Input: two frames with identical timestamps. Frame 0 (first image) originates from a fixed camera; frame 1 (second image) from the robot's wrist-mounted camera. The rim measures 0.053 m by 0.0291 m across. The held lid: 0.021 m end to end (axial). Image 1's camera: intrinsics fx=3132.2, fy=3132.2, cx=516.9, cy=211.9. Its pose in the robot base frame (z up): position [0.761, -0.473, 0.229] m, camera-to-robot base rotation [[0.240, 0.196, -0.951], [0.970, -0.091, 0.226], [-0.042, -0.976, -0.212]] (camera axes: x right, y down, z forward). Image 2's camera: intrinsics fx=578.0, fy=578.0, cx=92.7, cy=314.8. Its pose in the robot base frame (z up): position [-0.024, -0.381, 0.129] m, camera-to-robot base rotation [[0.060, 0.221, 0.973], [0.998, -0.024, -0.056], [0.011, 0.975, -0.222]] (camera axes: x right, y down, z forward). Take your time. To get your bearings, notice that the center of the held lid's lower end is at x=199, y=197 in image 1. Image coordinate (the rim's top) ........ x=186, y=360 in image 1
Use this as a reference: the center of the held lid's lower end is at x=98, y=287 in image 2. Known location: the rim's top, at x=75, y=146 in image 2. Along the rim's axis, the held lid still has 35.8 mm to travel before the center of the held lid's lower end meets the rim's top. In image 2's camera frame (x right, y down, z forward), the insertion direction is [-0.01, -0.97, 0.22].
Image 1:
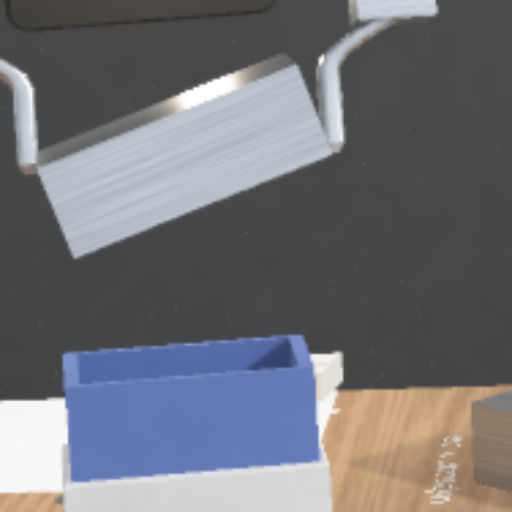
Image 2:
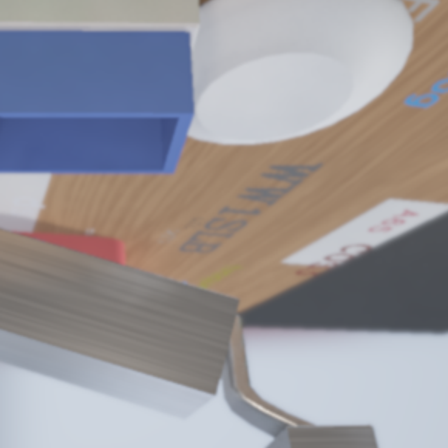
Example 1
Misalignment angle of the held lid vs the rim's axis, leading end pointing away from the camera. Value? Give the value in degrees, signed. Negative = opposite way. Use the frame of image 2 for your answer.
5
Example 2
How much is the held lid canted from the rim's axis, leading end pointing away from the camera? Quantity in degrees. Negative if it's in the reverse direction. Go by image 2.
5
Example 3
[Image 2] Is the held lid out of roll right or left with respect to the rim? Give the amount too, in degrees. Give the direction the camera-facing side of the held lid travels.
left, 1°
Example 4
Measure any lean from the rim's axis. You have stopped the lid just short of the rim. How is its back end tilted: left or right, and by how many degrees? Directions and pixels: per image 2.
Left, 18°
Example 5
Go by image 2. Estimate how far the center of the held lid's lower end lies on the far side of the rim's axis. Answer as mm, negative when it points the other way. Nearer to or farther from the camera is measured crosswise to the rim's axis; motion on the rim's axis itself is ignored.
0.2
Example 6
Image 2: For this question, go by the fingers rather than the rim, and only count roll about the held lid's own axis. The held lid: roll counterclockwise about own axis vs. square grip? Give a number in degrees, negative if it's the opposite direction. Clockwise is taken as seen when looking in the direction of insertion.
-1
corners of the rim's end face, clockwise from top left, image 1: x=62, y=353, x=302, y=334, x=314, y=367, x=64, y=387
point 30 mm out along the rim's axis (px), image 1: x=177, y=225
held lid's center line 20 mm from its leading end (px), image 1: x=164, y=111
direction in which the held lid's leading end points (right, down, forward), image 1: [0.36, 0.92, 0.17]
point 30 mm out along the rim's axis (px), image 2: x=76, y=263
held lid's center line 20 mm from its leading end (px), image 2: x=72, y=367
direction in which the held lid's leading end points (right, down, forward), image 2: [0.30, -0.91, 0.30]
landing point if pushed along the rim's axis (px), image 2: x=96, y=146
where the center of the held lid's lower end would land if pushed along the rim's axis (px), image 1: x=210, y=358
